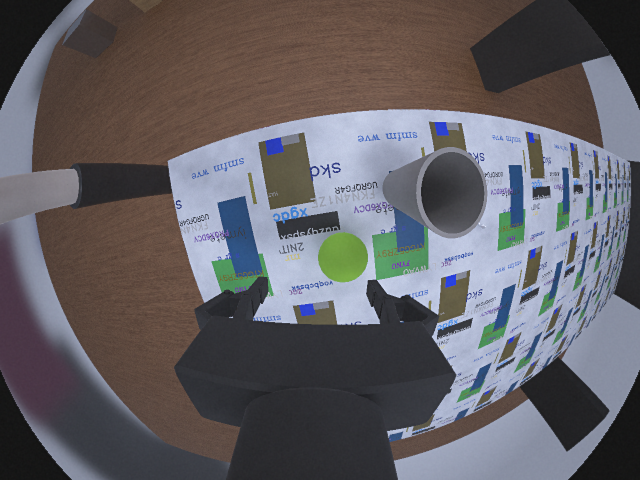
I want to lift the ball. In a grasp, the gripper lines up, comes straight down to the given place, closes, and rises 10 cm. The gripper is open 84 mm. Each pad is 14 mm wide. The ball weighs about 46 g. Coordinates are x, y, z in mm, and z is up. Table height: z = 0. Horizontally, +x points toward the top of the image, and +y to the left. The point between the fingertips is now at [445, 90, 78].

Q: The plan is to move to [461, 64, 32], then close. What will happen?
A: It's held firmly, and lifts cleanly.

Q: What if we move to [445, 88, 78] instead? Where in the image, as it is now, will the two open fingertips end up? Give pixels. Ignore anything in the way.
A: [270, 284] and [368, 286]

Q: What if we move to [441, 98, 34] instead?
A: [271, 268] and [351, 271]

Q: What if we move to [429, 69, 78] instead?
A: [293, 300] and [388, 301]

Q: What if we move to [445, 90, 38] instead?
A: [277, 267] and [359, 269]
